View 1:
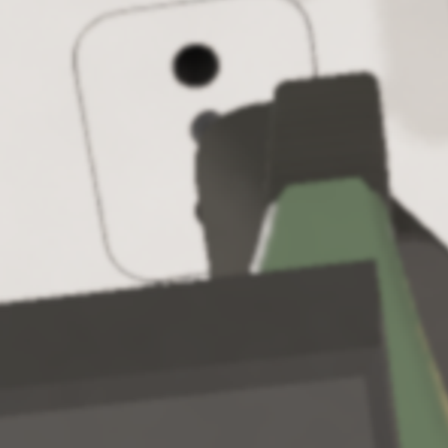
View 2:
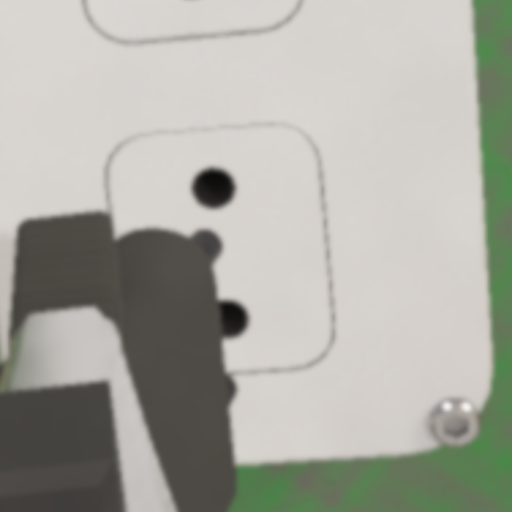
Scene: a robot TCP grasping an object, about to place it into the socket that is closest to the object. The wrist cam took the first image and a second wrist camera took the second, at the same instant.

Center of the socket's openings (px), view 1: x=207, y=138
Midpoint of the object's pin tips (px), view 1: x=218, y=204
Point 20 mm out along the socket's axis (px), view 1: x=216, y=206
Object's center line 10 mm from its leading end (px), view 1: x=247, y=239
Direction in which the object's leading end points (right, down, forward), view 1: [-0.37, -0.25, 0.90]
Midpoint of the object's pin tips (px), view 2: x=214, y=315
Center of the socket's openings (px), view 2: x=220, y=254
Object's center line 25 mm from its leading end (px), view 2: x=150, y=406
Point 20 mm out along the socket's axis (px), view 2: x=217, y=316
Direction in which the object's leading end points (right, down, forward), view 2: [0.36, -0.30, 0.88]
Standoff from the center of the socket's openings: 19.8 mm
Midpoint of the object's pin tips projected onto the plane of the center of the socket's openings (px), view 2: x=218, y=254
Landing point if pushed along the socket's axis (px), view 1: x=209, y=138
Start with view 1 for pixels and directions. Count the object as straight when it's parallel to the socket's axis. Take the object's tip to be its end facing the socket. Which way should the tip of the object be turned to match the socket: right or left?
Right
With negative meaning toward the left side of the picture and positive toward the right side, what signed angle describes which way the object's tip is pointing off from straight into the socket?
-15.0°
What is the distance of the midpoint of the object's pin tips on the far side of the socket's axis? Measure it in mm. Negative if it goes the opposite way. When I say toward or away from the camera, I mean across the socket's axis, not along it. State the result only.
0.0
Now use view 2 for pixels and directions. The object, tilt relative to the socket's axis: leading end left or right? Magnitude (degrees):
Right, 15.0°
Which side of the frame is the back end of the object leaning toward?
Left
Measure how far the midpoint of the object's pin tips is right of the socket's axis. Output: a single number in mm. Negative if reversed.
-0.3
